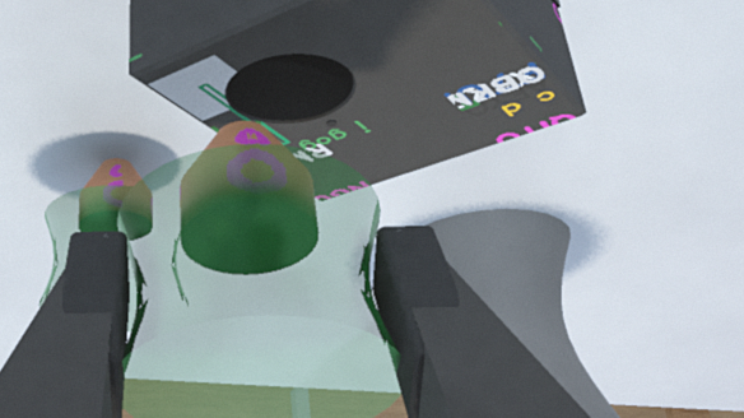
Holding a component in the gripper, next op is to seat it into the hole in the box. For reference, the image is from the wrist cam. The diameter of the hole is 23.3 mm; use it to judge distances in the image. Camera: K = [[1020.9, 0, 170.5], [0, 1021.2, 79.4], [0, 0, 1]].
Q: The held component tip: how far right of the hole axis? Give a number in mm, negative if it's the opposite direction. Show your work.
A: Tip at (242, 137), hole at (290, 90)
Gap along the axis ≈ 12.5 mm
Pushed straight in, it lands at (239, 77)
Its miss has a component of 49.8 px left
Scale that way ≈ 5.48 px/mm
Offset = 49.8 / 5.48 = 9.1 mm
Answer: -9.1
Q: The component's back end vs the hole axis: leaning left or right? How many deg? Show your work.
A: Tip at (242, 137)
30 mm back along its center line: (252, 290)
If it were straight, that would be at (252, 302)
The difference has a component of 1.9 px right
At about 6.39 px/mm, that's 1.9 / 6.39 = 0.3 mm
Its back end leans asin(0.3 / 30) = 1° that way, so its tip points left
Answer: 1° right
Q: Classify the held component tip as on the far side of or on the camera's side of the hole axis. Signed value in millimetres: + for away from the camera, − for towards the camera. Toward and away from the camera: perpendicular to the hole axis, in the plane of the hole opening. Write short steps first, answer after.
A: Tip at (242, 137), hole at (290, 90)
Gap along the axis ≈ 12.5 mm
Pushed straight in, it lands at (239, 77)
Its miss has a component of 16.7 px towards the camera
Scale that way ≈ 2.94 px/mm
Offset = 16.7 / 2.94 = 5.7 mm
Answer: -5.7
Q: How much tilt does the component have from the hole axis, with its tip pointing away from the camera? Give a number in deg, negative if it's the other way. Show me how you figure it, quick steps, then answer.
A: Tip at (242, 137)
30 mm back along its center line: (252, 290)
If it were straight, that would be at (252, 302)
The difference has a component of 10.0 px towards the camera
At about 2.34 px/mm, that's 10.0 / 2.34 = 4.3 mm
Its back end leans asin(4.3 / 30) = 8° that way, so its tip points away from the camera
Answer: 8
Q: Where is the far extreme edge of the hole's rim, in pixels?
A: (291, 122)
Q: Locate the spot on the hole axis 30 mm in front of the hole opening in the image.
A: (303, 240)
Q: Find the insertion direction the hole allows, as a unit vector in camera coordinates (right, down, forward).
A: [-0.01, -0.84, 0.54]
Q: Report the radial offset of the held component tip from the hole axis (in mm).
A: 10.7
